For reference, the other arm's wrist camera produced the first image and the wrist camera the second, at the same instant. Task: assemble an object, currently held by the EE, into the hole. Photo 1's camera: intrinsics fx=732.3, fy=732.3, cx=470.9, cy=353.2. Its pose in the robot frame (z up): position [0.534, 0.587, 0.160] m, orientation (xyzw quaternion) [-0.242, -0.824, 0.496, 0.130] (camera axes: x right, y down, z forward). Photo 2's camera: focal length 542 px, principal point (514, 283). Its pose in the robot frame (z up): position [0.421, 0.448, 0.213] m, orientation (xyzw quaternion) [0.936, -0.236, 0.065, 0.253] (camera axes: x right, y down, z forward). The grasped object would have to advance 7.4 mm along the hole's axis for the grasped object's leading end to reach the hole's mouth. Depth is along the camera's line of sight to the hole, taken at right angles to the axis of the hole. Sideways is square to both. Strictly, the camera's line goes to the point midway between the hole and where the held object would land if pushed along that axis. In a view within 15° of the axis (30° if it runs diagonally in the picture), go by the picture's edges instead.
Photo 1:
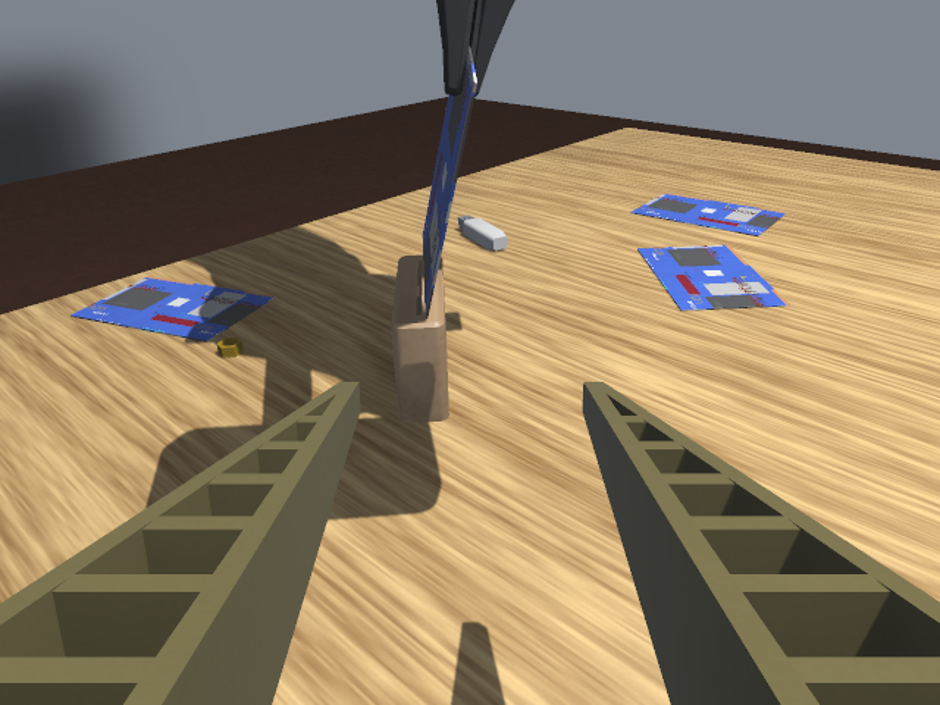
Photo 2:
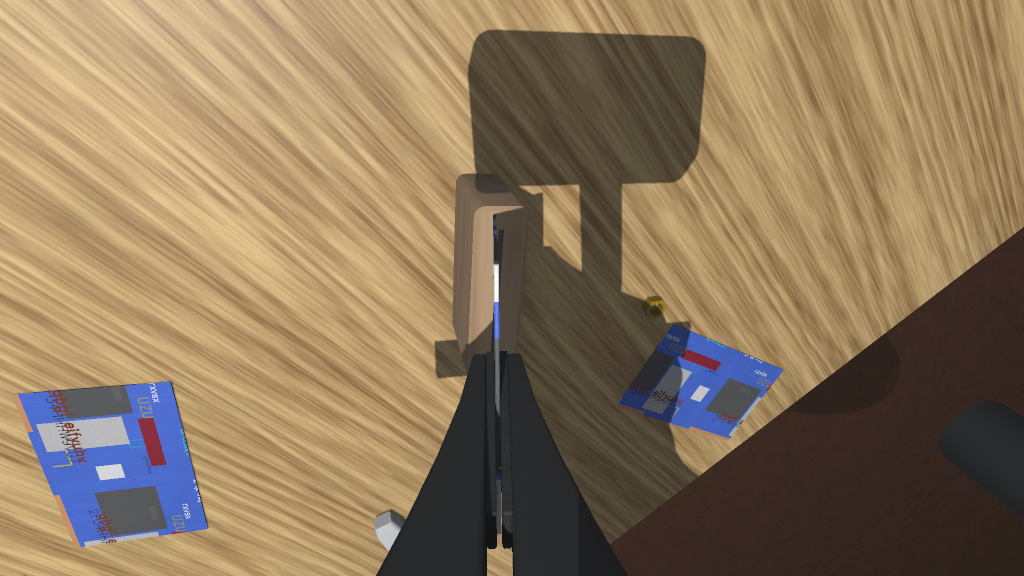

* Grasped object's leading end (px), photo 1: (424, 274)
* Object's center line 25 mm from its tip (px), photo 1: (435, 218)
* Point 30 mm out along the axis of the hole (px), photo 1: (415, 211)
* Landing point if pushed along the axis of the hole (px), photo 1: (426, 292)
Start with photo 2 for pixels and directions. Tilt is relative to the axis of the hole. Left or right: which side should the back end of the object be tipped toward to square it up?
Right
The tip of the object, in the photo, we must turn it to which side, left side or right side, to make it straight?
left
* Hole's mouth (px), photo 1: (419, 285)
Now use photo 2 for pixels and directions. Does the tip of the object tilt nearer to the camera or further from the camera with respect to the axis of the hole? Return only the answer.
Further
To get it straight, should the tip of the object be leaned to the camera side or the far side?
Lean it 17.4° to the camera side.
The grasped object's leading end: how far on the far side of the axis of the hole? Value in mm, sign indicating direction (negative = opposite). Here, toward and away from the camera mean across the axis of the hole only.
-7.3
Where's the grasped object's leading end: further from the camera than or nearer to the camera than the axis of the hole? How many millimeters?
7.3 mm nearer
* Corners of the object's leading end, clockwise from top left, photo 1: (422, 237), (424, 237), (427, 316), (425, 316)
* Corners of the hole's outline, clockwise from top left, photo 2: (498, 230), (504, 230), (494, 363), (489, 364)
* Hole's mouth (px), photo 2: (496, 301)
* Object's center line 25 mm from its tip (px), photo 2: (495, 314)
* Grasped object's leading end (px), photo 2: (495, 294)
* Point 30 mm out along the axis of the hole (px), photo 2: (517, 347)
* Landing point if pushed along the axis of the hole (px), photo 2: (490, 284)
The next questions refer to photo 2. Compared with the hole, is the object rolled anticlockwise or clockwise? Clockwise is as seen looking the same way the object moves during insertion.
Anticlockwise
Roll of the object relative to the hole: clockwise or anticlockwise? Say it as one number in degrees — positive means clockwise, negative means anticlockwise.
-2.5
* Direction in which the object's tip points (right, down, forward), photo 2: [-0.04, -0.23, 0.97]
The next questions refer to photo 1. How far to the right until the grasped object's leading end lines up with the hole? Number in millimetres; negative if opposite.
-2.2
